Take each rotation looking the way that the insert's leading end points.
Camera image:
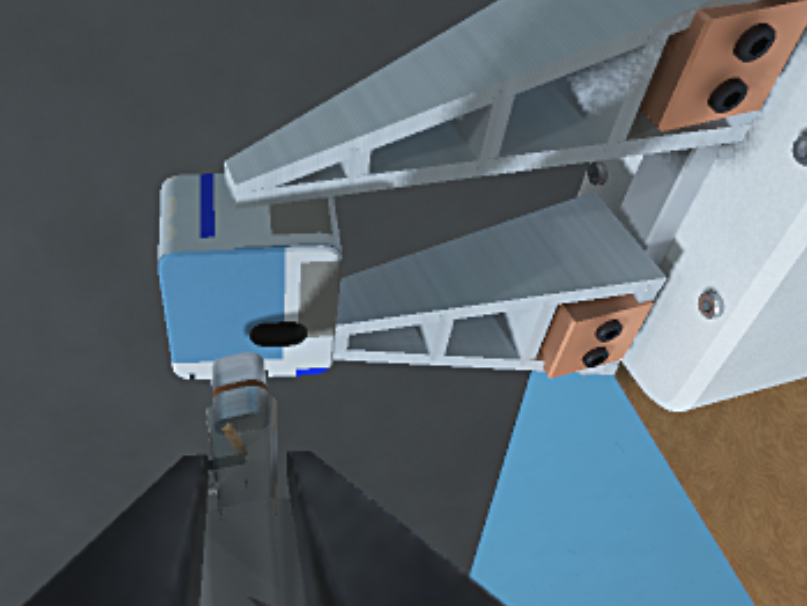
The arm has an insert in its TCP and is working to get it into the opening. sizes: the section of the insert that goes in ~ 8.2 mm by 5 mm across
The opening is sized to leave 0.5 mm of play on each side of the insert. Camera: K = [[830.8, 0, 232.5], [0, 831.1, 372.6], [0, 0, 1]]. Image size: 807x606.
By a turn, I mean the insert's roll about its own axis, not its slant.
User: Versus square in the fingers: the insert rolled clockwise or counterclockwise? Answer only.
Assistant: counterclockwise

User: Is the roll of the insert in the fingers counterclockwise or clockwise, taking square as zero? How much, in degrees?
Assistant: counterclockwise, 16.6°
